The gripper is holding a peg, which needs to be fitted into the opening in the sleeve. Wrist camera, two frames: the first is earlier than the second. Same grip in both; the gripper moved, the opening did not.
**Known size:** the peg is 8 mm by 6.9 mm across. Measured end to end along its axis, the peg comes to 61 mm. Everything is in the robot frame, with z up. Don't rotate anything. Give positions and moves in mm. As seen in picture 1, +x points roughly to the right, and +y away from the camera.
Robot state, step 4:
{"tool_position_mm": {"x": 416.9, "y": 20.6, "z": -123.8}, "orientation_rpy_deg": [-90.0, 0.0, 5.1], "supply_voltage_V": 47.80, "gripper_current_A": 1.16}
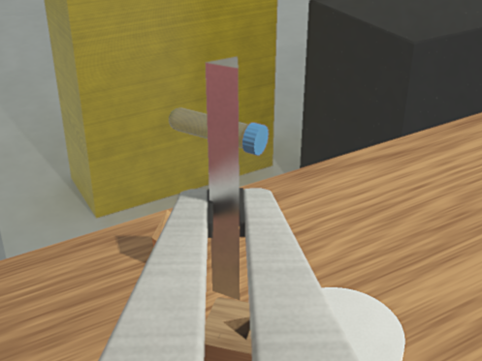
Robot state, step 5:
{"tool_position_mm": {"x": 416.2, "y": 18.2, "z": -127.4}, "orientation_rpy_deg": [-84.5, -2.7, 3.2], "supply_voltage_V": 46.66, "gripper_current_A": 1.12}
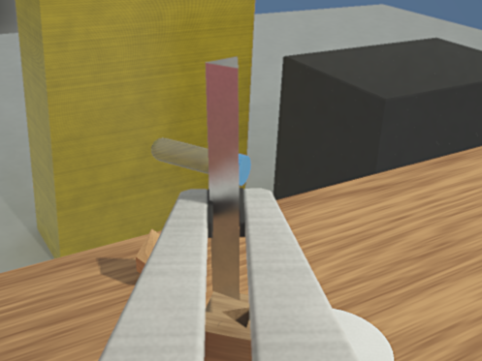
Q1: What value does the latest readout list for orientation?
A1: [-84.5, -2.7, 3.2]
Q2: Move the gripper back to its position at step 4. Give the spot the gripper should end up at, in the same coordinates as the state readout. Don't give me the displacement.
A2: {"x": 416.9, "y": 20.6, "z": -123.8}
